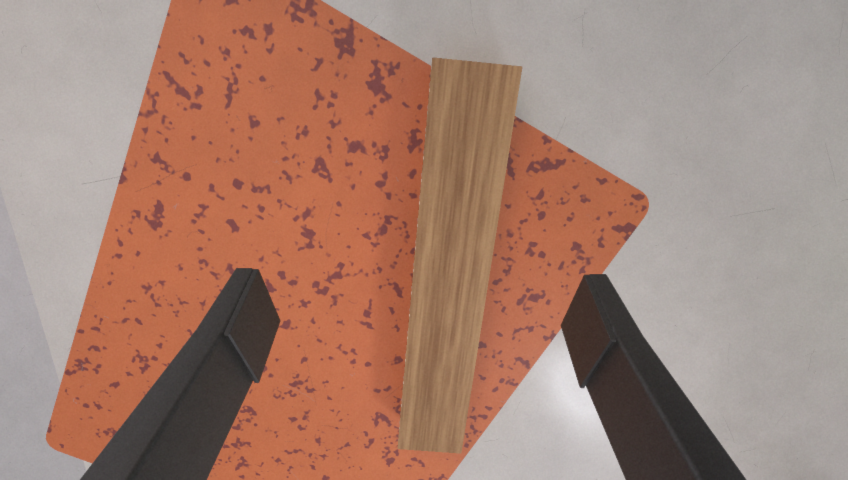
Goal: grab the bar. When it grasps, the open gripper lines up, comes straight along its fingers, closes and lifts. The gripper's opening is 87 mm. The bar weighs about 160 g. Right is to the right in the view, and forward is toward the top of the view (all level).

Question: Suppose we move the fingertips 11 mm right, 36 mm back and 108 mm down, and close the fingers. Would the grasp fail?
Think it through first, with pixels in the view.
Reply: Open fingertips: [368, 269] and [514, 271]
Their height above the table: 13 mm
Way in: clear.
The fingers overlap it by 20 mm from their tips.
Width at the pads: 43 mm
Once gripped, the pads press on it head-on.
Weight: about 160 g
Center of mass: [447, 280]
The pads can hold that.
Answer: No

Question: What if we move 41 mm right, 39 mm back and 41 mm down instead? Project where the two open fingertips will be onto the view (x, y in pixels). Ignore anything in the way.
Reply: [417, 335] and [620, 338]

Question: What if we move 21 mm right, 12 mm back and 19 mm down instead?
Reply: [358, 303] and [608, 307]

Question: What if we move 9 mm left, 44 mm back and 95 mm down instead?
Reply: [330, 290] and [483, 292]

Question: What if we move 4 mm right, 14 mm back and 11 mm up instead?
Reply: [277, 360] and [594, 365]

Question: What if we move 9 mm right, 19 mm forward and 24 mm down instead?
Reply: [318, 212] and [576, 217]

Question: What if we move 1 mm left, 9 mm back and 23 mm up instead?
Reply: [233, 374] and [598, 379]

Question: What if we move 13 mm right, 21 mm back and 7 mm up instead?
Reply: [315, 373] and [616, 378]

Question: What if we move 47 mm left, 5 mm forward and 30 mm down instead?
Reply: [172, 247] and [412, 251]
